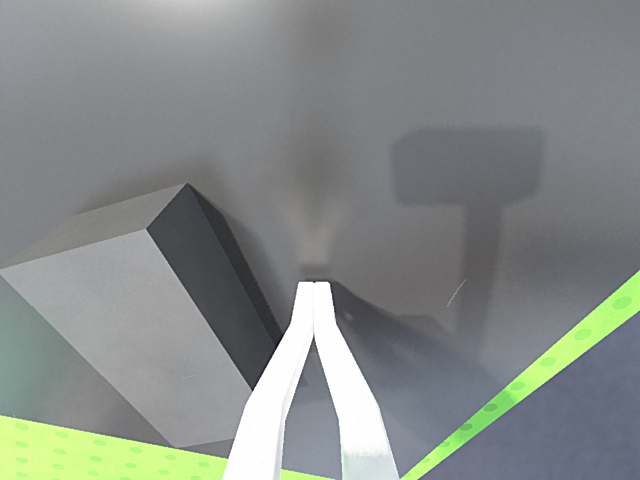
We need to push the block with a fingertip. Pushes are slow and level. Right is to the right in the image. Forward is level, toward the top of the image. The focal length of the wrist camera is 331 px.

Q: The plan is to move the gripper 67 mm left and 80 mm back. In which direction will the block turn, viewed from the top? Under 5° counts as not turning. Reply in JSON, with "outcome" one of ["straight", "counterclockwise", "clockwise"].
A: {"outcome": "clockwise"}

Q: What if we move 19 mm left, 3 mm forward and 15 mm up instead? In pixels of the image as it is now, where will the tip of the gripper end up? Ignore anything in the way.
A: (272, 305)
